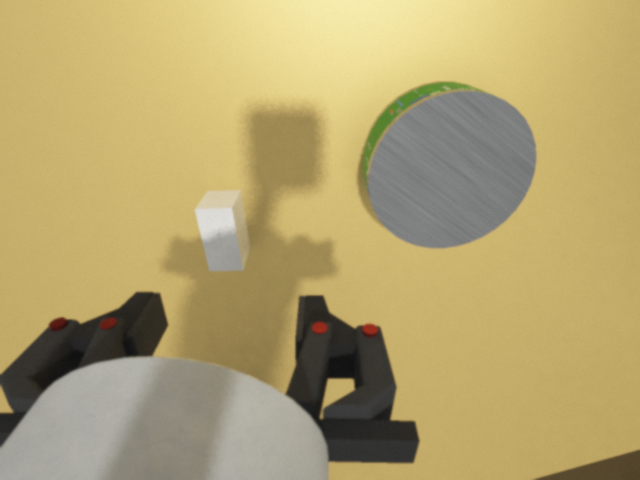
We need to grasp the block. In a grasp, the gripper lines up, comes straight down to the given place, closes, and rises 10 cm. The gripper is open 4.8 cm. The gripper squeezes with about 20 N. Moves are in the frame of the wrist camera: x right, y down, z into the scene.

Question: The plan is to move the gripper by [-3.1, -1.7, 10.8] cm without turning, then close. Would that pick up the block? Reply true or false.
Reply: true

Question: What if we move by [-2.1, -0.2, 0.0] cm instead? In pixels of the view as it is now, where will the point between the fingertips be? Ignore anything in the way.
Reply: [173, 305]

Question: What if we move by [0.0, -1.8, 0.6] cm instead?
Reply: [235, 259]

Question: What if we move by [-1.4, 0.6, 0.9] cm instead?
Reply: [201, 322]

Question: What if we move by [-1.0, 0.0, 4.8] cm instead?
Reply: [235, 291]

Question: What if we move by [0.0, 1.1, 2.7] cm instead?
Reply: [247, 322]

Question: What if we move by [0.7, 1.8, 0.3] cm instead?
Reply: [254, 359]

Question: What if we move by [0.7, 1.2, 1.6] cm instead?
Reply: [259, 331]

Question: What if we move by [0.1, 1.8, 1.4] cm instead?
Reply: [244, 348]
